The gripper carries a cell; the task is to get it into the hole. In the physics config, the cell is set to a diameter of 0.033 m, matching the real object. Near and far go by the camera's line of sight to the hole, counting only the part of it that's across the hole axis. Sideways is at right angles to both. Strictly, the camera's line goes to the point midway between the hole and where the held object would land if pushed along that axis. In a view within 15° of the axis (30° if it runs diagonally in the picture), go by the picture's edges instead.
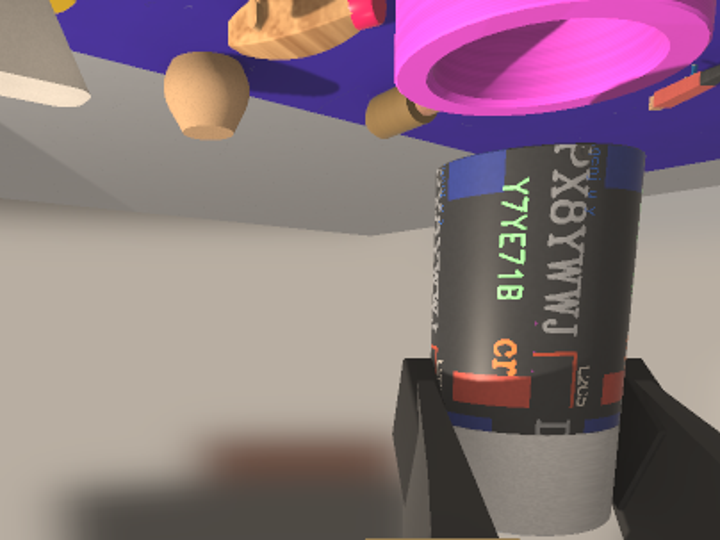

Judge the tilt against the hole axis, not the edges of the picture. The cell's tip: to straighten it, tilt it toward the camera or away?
Away, by 2°.
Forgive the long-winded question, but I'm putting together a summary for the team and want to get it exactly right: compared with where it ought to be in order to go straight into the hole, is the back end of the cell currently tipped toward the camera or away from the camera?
Away
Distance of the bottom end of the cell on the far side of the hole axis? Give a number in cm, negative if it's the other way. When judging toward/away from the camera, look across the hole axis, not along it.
-0.02
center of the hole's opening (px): x=540, y=70
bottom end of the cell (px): x=535, y=164
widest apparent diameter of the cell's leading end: 210 px
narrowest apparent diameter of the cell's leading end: 36 px
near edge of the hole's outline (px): x=542, y=25
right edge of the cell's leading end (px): x=644, y=155
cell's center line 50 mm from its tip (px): x=517, y=448
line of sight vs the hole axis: 72°
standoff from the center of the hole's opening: 1.47 cm
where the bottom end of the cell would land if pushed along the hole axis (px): x=540, y=70
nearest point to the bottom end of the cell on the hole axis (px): x=534, y=164
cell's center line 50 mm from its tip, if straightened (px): x=518, y=450
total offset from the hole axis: 0.02 cm
